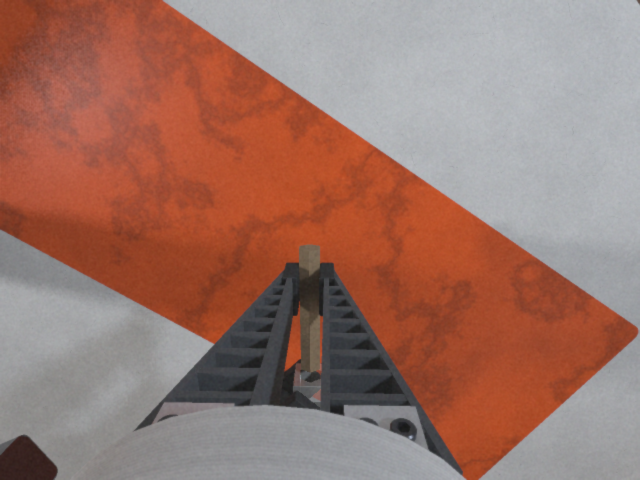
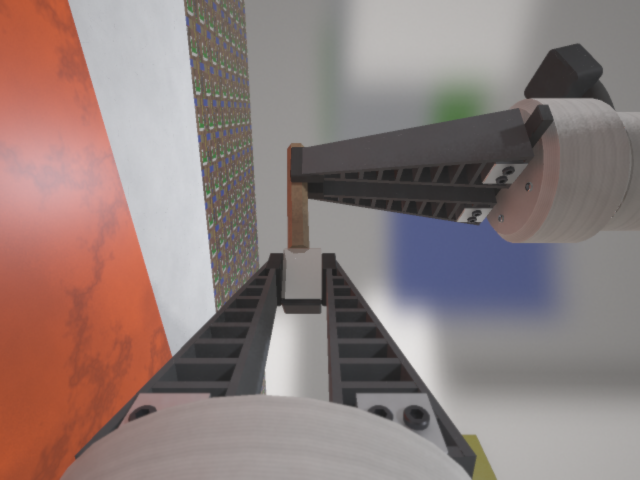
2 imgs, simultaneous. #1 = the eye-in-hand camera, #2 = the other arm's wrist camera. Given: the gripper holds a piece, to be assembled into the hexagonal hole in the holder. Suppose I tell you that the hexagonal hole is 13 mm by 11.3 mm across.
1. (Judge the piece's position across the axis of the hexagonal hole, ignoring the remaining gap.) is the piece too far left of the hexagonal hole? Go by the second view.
yes

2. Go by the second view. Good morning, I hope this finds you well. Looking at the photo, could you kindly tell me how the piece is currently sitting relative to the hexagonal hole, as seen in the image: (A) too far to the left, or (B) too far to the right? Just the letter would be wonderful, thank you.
A

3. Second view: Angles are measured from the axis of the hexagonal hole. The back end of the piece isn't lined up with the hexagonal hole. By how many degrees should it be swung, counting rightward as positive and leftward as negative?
+2°

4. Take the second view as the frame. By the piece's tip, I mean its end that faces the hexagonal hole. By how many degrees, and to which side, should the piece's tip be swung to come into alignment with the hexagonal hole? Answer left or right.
2 degrees, left
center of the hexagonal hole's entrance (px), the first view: (310, 374)
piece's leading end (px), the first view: (310, 366)
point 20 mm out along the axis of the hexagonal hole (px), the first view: (310, 343)
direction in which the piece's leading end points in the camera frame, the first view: [0.00, 0.96, 0.28]
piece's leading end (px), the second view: (298, 249)
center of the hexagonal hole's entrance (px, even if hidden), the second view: (303, 254)
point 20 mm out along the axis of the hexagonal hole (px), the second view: (304, 222)
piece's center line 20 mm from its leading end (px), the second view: (297, 217)
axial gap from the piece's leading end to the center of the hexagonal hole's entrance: 3 mm
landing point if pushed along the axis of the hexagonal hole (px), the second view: (298, 254)
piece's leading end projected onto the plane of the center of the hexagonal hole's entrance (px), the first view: (310, 371)

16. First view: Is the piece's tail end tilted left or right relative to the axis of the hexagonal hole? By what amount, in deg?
0 degrees
